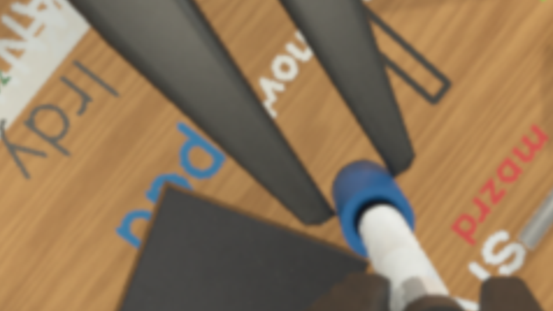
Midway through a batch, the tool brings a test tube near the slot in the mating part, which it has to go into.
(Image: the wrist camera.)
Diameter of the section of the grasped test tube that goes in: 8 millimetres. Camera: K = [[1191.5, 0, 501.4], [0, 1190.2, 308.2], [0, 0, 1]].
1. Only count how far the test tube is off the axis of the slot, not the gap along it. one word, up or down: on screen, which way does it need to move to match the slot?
down

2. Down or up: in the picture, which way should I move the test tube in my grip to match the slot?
down

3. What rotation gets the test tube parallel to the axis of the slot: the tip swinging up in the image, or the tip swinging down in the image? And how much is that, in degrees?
0°

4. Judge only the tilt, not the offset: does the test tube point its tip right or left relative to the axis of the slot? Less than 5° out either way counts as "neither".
neither

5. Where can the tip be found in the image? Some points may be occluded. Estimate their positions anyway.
(382,227)

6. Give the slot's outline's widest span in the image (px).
50

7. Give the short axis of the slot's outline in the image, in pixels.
48

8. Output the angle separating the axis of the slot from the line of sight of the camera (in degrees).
12

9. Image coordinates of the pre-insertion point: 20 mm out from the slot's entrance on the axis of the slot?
(388,245)

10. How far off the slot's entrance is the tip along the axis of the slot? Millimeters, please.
Hard to tell from nearly end-on: probably 8 to 32 mm. A look from the side would settle it.
